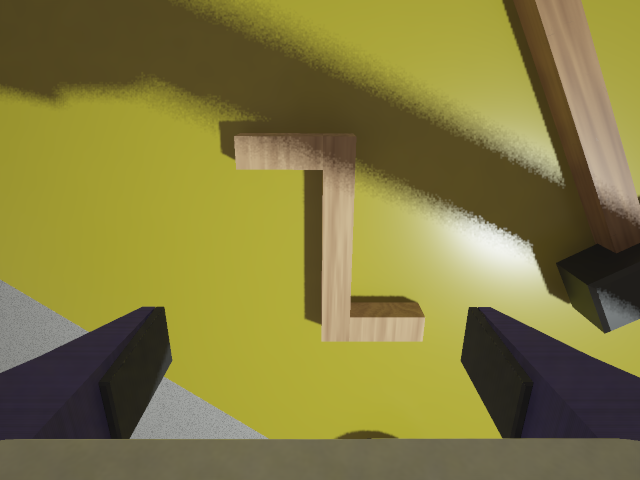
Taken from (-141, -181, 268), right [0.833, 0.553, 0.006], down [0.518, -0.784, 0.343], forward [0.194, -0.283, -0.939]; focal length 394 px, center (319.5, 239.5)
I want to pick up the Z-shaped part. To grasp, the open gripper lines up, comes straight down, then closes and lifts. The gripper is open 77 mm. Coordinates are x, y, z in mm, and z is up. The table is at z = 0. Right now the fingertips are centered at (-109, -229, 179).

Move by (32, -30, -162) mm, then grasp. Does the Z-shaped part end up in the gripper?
Yes.

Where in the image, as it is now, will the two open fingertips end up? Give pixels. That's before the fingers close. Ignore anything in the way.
(275, 253) and (388, 253)

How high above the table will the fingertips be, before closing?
18 mm
